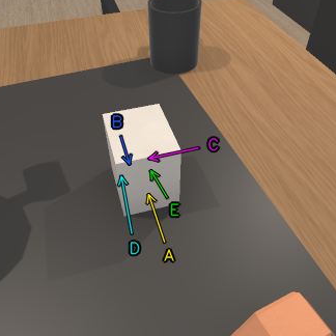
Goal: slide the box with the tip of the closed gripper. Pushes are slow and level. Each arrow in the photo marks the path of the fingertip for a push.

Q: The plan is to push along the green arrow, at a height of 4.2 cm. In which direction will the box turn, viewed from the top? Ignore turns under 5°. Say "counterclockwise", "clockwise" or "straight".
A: straight

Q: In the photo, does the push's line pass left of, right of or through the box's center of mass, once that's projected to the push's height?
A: Through it

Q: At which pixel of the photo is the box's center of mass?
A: (141, 159)

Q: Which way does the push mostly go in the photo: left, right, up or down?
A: up

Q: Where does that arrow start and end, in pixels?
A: From (167, 197) to (151, 170)
